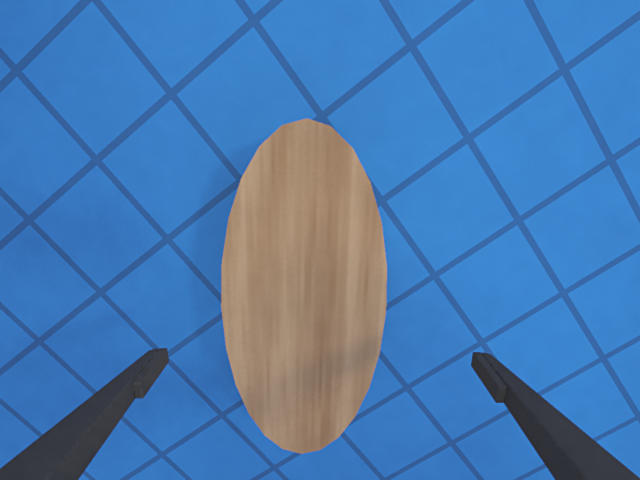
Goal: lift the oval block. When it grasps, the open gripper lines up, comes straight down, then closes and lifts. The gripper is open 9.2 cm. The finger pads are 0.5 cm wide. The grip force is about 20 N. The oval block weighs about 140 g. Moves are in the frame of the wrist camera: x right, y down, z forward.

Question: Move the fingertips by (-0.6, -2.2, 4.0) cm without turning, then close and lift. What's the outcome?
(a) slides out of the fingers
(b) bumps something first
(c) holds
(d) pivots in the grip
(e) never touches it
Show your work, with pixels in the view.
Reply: Open fingertips: (197, 269) and (415, 272)
Their height above the table: 1.7 cm
Way in: clear.
The fingers overlap it by 1.8 cm from their tips.
Width at the pads: 6.0 cm
Once gripped, the pads press on it head-on.
Weight: about 140 g
Center of mass: (305, 290), 0.9 cm horizontally from the middle of where it's gripped
The pads can hold that.
Answer: c

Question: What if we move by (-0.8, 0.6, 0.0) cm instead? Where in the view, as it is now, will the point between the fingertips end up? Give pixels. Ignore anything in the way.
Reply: (294, 375)
